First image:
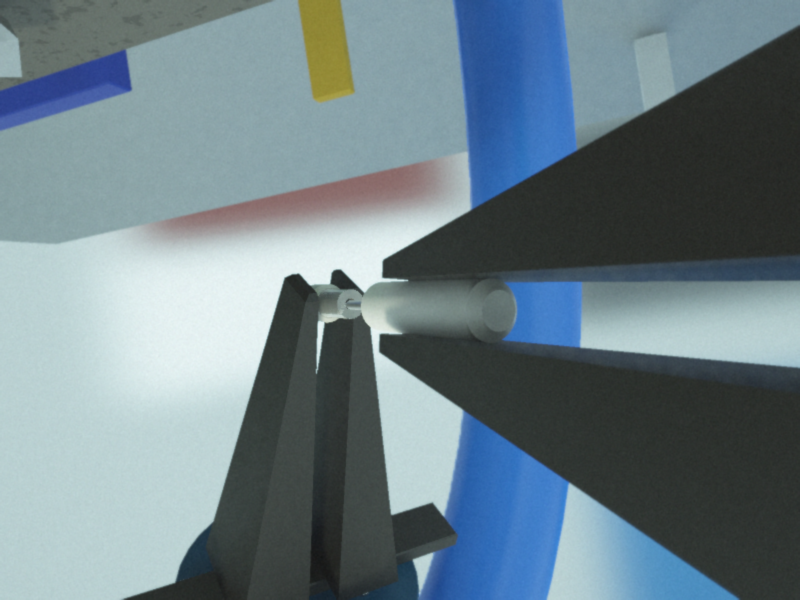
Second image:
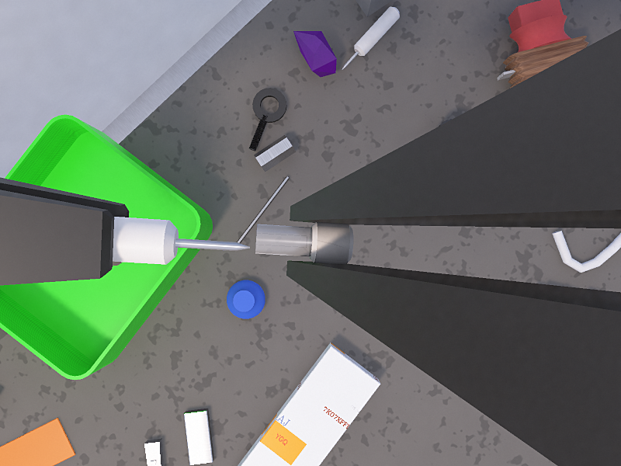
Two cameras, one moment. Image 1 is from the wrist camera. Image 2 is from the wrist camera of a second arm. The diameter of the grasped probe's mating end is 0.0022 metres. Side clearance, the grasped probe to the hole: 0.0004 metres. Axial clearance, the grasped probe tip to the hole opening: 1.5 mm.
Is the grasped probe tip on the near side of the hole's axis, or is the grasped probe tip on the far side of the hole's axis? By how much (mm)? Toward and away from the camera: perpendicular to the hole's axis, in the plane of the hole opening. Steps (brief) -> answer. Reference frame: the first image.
The first image: leading end at (345, 304), hole at (350, 304)
The second image: leading end at (249, 247), hole at (256, 238)
Let g be the gap along the axis, d the offset away from the first image's camera, and s the offset downward in the first image
s ≈ 0.2 mm
In the first image it looks -1.4 mm out along the axis: 0.42 g + 0.91 d = -1.4
In the second image it looks 1.5 mm out along the axis: 1.0 g + 0.01 s = 1.5
Solving: g = 1.5 mm, d = -2.2 mm
=> 2.2 mm to the near side
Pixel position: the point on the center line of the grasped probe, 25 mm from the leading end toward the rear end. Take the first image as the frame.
(393, 306)
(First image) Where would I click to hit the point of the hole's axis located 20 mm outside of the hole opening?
(388, 305)
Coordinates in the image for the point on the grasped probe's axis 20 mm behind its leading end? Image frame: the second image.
(168, 242)
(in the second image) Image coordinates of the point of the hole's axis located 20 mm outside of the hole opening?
(175, 234)
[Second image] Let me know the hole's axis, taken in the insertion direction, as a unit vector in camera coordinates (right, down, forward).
[0.99, 0.06, 0.09]
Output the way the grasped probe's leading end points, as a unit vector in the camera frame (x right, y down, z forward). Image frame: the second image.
[0.99, 0.06, 0.09]
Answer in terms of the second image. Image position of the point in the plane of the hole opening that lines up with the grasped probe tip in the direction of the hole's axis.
(255, 247)
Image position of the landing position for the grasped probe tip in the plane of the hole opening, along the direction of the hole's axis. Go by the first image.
(342, 304)
